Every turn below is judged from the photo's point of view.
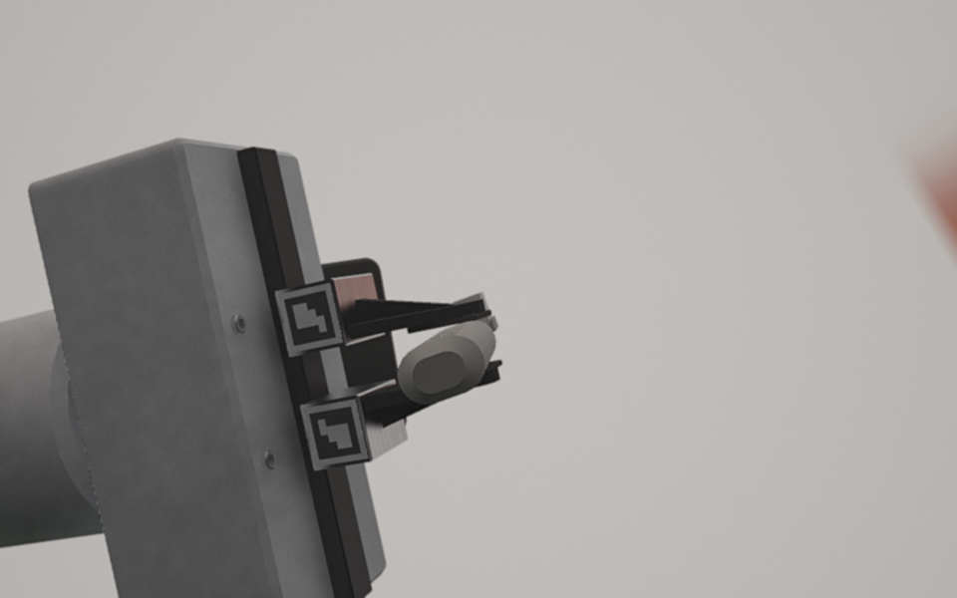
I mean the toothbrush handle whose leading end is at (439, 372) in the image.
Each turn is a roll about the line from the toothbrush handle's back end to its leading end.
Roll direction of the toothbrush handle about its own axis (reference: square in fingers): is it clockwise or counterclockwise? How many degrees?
8° counterclockwise
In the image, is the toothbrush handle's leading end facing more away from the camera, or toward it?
toward
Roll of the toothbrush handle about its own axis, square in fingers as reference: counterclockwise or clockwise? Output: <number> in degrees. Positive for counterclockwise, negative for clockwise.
8
